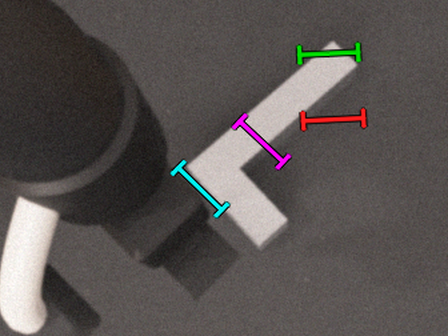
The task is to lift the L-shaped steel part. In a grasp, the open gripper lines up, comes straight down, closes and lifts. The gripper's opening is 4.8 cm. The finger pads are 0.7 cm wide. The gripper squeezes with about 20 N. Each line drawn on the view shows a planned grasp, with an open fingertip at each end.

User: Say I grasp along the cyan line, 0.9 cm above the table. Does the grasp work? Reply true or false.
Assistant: false
